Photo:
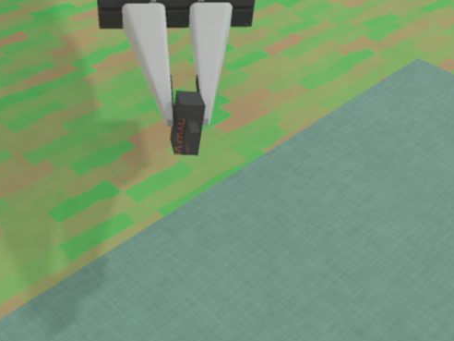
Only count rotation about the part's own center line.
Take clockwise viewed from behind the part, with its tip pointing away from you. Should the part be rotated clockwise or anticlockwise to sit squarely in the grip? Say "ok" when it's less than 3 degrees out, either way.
clockwise

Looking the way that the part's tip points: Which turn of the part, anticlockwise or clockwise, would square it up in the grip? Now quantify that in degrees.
clockwise, 6.7 degrees

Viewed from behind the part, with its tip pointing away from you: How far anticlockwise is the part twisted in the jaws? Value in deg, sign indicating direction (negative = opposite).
6.7
